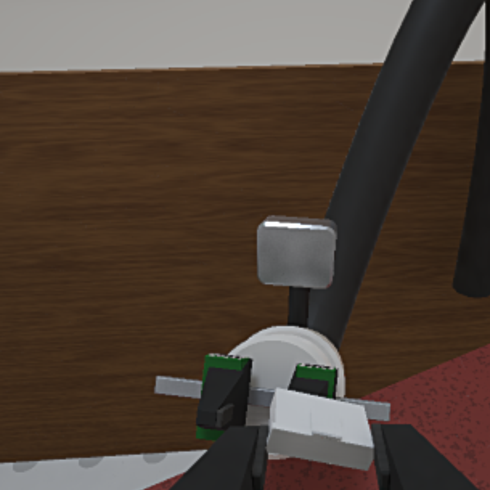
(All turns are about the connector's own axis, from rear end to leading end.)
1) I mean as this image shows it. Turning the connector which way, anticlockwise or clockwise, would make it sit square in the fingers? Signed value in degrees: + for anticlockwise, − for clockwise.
17.9
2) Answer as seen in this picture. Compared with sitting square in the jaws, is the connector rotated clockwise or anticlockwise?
Clockwise
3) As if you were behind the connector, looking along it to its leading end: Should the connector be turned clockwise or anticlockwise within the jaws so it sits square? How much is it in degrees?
17.9° anticlockwise
